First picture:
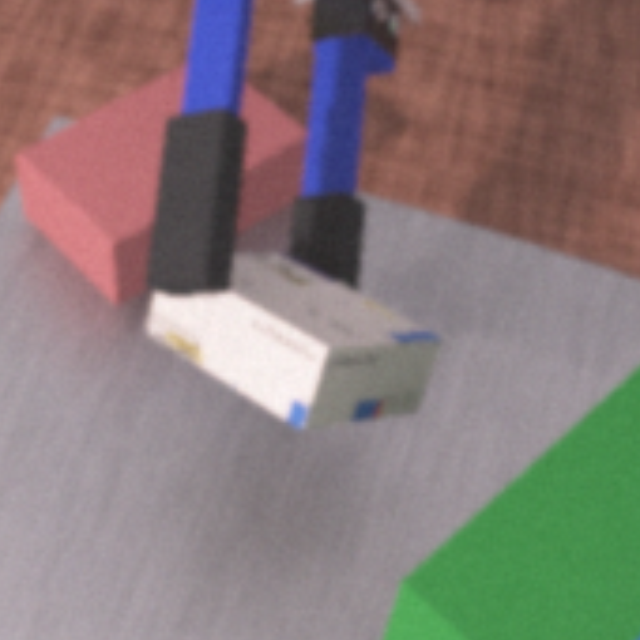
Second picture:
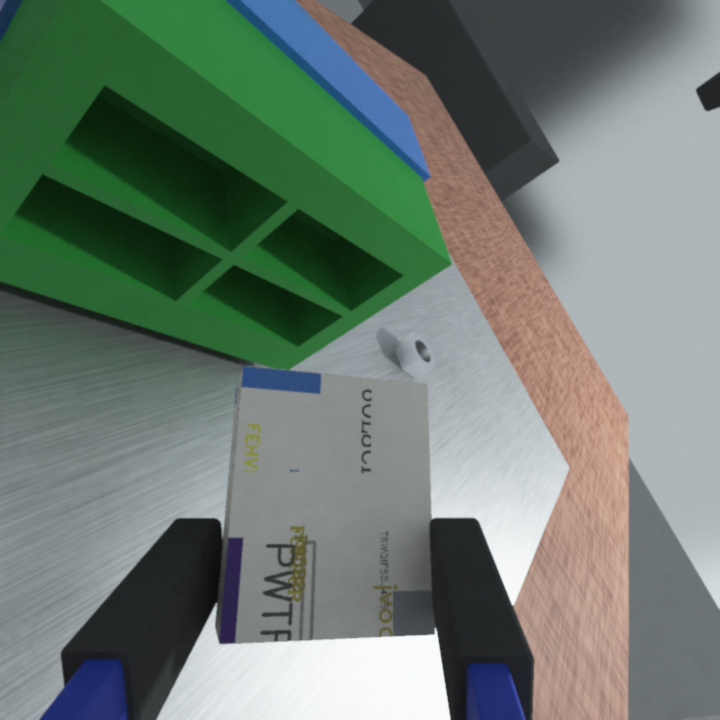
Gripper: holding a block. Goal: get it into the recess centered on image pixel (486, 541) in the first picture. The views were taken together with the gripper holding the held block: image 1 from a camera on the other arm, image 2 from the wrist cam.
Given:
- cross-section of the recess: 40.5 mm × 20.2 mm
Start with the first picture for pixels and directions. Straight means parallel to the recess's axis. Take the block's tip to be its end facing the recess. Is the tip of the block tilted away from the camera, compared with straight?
No
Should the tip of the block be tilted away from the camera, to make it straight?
Yes
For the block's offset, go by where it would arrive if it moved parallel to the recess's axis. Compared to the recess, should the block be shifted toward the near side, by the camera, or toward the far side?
Toward the near side, 4.0 mm.
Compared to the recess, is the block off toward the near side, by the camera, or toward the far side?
Toward the far side, 4.0 mm.
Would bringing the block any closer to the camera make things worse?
No
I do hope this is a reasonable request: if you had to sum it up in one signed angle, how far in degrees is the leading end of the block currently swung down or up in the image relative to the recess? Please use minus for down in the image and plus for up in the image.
+7.7°
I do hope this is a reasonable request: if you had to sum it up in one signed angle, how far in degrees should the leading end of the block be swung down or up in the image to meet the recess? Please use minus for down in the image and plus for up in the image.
-7.7°
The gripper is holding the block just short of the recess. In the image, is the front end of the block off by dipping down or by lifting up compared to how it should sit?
up
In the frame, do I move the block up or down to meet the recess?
down
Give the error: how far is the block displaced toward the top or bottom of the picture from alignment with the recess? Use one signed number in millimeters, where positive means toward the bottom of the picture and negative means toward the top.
-9.3 mm
